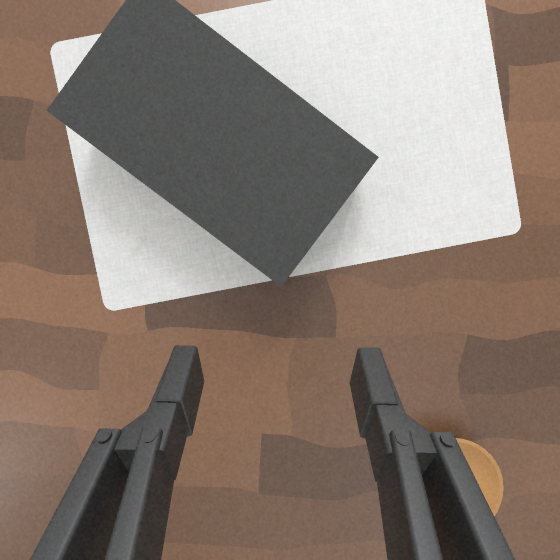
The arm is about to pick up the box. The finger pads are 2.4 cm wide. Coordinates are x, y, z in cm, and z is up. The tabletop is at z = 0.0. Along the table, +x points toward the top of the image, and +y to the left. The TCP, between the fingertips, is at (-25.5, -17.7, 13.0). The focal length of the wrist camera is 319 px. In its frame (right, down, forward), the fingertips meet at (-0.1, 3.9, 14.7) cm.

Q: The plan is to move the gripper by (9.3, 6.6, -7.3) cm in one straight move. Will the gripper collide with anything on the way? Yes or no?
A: Yes

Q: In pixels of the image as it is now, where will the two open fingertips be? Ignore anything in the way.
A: (127, 197) and (231, 198)

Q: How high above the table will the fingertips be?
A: 5.7 cm

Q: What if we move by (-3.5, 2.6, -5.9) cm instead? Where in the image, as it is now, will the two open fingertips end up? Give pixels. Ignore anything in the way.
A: (182, 390) and (290, 392)

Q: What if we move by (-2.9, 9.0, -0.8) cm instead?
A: (21, 418) and (165, 419)

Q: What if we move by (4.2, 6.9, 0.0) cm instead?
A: (49, 272) and (203, 275)

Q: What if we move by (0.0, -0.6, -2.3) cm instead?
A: (223, 351) and (354, 353)

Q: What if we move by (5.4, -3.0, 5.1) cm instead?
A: (260, 235) and (495, 238)

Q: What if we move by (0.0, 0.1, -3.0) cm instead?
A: (212, 348) and (338, 349)

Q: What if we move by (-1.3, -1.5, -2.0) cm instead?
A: (239, 378) and (373, 379)

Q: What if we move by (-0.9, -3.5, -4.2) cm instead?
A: (278, 357) and (395, 359)
